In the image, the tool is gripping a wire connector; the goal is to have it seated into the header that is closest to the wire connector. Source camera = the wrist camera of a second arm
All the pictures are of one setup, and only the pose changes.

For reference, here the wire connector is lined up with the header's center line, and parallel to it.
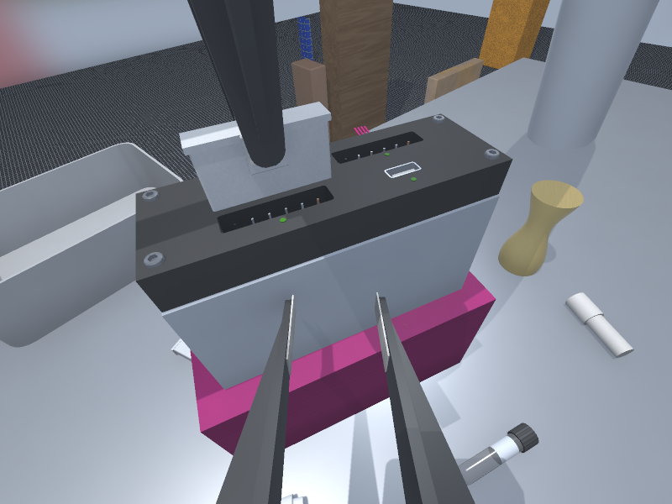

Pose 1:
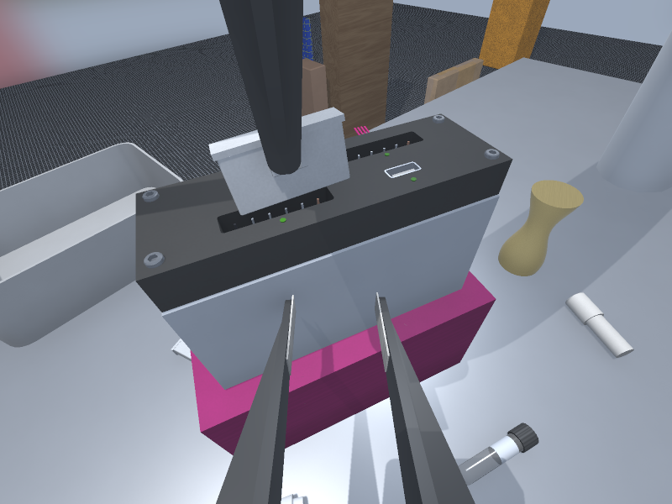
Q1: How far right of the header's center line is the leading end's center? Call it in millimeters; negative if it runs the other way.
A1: 7
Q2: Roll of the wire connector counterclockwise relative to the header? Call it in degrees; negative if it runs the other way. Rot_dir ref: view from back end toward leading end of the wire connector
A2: -1
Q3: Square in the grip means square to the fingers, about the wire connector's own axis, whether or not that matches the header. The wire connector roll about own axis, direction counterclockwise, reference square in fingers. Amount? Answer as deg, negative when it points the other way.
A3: 14
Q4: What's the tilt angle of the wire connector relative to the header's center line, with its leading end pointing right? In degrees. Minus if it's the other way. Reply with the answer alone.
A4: 5

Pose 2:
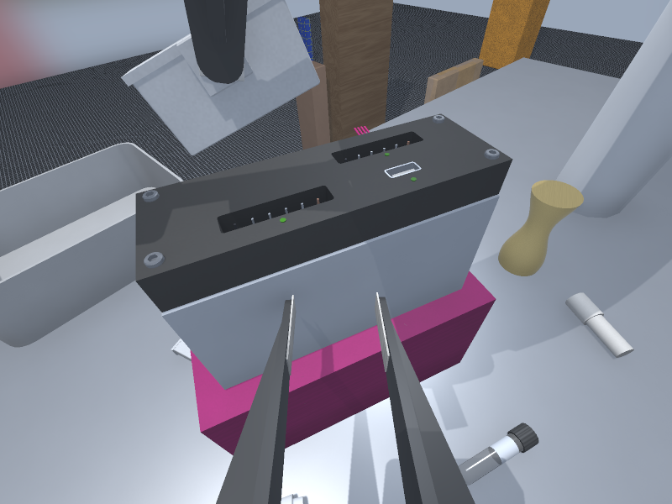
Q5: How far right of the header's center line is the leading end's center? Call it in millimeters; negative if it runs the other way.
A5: 0
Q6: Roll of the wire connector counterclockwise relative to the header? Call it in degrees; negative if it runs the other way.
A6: -8
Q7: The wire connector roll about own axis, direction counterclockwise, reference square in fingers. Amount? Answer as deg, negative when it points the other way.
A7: 9
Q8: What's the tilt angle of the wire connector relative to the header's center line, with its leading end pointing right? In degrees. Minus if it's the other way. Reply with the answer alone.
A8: 19

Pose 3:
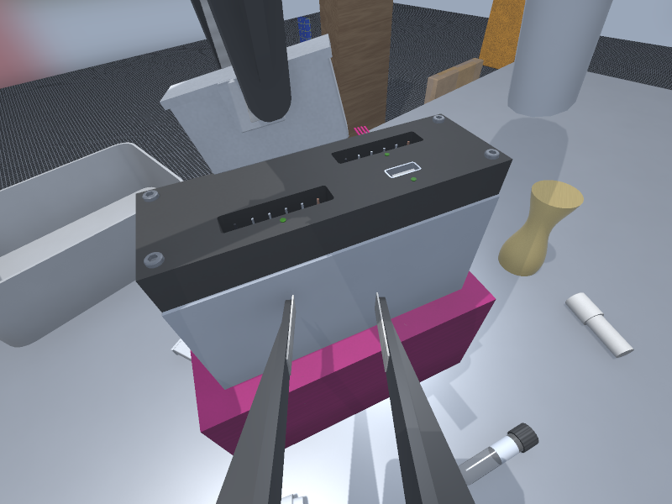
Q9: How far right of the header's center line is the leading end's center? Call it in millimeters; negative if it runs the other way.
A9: 5
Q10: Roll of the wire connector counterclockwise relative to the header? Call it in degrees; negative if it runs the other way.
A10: -21
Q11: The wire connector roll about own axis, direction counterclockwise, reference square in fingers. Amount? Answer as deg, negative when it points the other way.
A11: -27
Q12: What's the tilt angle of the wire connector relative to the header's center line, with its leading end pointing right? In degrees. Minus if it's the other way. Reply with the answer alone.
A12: 12

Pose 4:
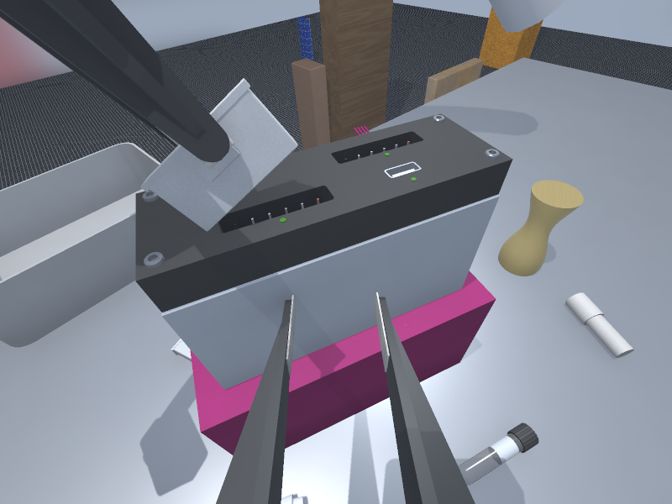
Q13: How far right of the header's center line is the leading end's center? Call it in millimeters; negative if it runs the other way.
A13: -6
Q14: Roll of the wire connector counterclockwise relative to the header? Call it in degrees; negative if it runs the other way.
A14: -3
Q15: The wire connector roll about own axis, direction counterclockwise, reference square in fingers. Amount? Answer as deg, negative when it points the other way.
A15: -20
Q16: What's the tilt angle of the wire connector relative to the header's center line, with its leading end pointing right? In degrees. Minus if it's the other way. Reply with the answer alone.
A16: 32

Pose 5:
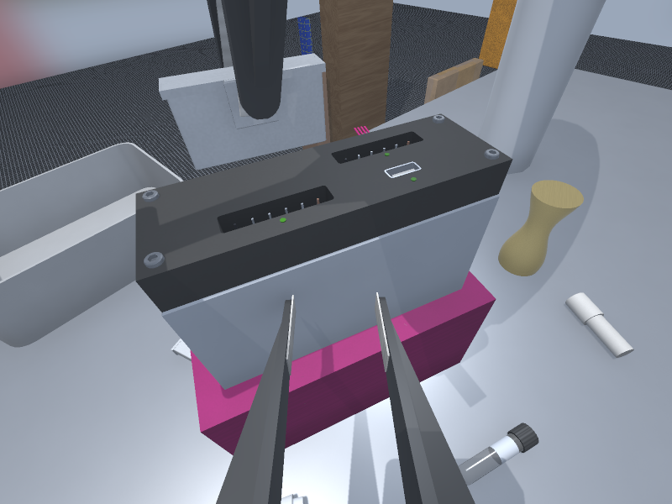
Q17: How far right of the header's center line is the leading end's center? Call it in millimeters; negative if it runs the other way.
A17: 0
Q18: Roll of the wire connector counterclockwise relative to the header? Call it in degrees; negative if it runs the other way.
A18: -2
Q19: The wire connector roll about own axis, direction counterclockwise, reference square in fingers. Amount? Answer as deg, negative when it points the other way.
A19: -7
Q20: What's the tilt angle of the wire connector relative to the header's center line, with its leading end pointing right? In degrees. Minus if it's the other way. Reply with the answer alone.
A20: -1

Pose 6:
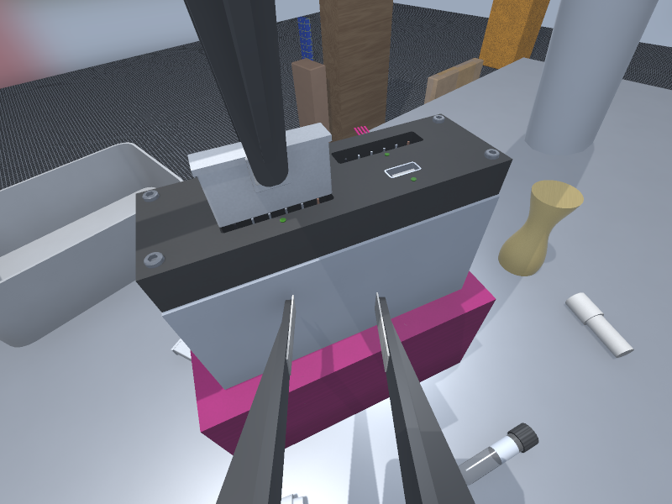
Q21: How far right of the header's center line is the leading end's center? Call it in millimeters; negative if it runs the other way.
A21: 0
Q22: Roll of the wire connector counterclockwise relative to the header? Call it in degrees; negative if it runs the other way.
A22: 0
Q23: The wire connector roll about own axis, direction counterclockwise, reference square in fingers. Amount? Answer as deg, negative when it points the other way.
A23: 0
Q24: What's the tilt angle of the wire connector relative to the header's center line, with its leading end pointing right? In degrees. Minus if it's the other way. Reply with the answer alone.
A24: 0

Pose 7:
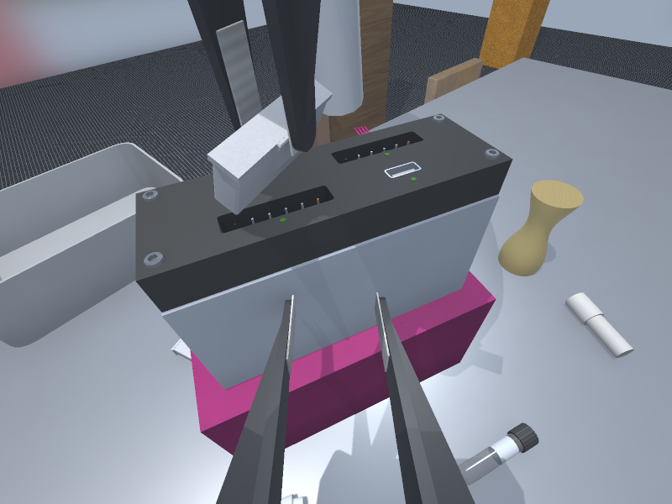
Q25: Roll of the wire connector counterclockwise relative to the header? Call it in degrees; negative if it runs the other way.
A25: 35
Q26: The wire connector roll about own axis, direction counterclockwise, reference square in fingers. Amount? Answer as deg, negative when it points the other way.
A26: -11
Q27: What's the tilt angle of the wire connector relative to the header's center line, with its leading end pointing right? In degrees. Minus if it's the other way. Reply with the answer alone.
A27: -14
